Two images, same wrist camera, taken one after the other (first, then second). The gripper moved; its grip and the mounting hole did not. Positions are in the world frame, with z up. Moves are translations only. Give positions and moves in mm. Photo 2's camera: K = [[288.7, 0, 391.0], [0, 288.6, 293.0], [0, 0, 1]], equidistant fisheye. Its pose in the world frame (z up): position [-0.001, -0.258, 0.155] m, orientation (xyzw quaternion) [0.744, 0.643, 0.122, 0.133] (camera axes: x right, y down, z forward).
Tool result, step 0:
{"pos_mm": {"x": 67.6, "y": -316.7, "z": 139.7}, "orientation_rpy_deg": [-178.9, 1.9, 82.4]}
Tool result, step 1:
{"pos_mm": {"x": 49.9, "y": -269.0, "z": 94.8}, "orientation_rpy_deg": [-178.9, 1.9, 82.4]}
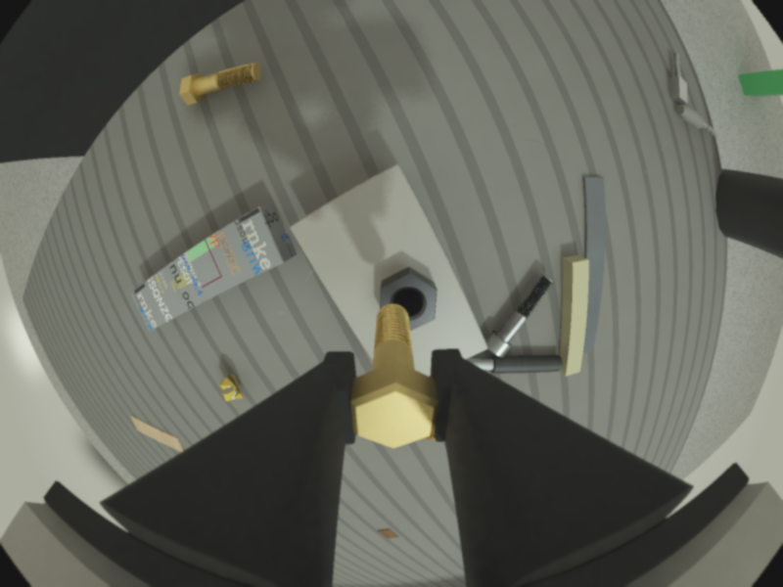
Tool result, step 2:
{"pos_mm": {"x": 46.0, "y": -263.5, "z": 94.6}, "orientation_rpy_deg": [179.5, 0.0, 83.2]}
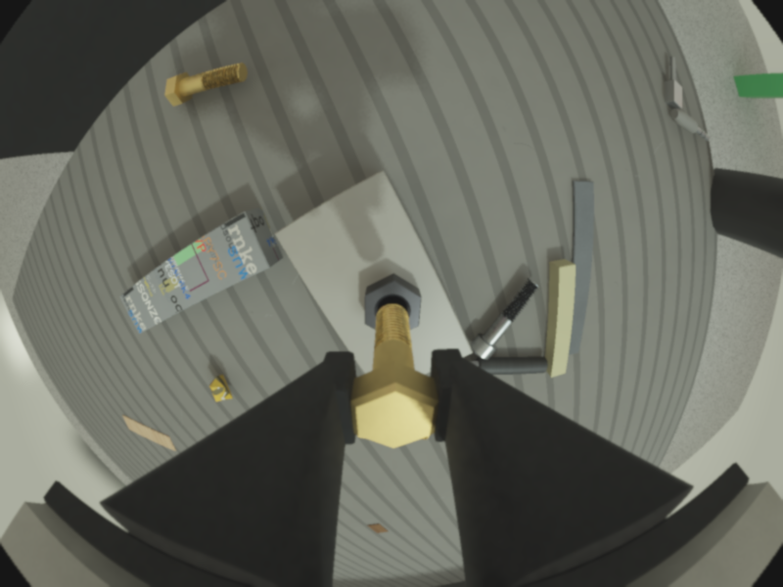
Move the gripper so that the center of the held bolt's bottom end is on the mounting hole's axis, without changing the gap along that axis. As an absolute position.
{"x": 50.9, "y": -263.9, "z": 94.6}
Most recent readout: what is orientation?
[179.5, 0.0, 83.2]
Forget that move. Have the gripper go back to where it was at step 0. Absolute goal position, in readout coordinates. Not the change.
{"x": 67.6, "y": -316.7, "z": 139.7}
